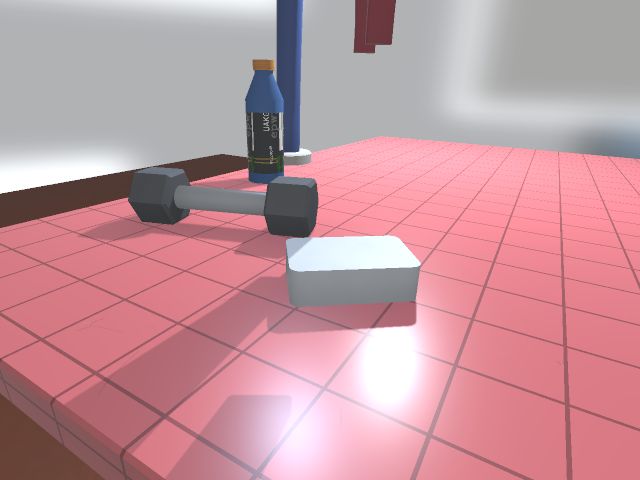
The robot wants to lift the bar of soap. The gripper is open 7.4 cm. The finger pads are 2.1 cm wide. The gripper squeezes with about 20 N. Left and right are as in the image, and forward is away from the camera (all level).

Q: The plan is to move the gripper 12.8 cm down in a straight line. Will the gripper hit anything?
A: No
